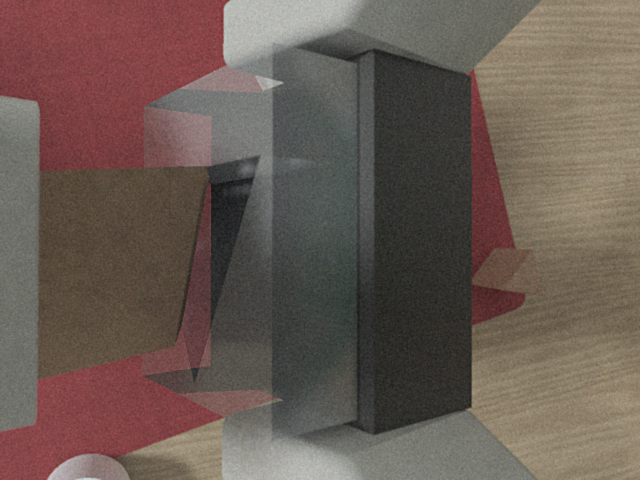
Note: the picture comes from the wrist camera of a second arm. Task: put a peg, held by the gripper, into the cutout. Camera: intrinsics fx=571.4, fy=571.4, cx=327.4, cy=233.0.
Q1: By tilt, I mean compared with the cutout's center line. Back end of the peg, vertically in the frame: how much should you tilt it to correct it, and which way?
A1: 6°, up

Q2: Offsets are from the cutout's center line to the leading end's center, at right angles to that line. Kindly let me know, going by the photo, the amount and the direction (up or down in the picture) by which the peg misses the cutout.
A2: Up, 1.1 mm

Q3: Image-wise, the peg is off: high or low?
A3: High

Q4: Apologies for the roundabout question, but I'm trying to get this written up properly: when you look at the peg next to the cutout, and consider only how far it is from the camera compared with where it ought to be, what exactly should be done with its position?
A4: Move it closer to the camera

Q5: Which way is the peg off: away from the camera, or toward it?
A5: away

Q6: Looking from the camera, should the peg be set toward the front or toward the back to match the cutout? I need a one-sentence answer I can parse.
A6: It should be set toward the front.

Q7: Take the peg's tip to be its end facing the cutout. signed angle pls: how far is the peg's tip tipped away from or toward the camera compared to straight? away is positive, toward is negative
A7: +2°
